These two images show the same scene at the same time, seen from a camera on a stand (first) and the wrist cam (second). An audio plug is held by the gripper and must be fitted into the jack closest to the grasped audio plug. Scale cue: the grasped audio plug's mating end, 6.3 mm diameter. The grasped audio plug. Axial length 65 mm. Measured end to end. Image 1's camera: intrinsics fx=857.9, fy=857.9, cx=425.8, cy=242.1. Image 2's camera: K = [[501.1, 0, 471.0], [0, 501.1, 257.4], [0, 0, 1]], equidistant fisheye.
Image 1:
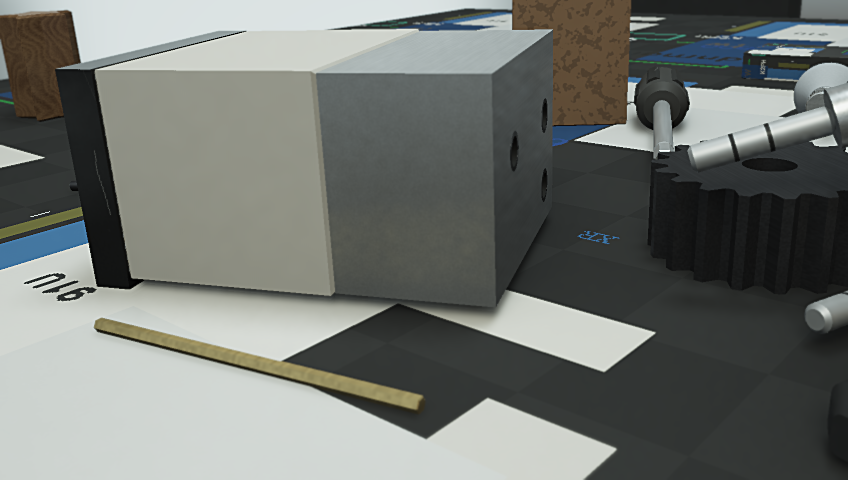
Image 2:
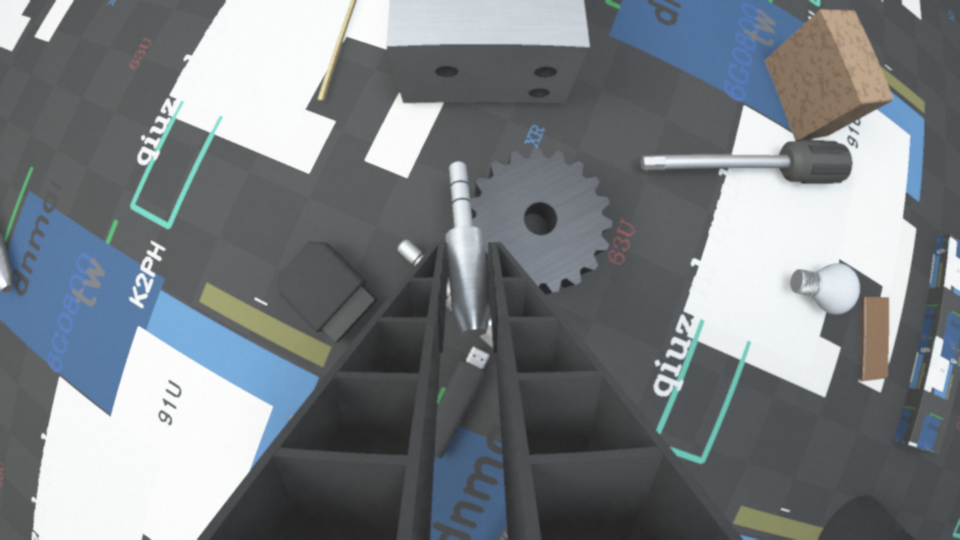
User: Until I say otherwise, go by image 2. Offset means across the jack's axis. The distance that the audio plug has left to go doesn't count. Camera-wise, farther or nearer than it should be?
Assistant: Farther
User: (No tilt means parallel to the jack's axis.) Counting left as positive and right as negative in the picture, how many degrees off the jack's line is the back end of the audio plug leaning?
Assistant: -4°
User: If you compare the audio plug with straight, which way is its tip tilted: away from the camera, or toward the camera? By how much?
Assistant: Away from the camera, 18 degrees
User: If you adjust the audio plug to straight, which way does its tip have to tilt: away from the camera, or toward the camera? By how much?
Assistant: Toward the camera, 18 degrees
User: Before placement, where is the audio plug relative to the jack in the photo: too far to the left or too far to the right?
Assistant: It's too far to the right.
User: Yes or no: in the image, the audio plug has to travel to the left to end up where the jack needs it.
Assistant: Yes
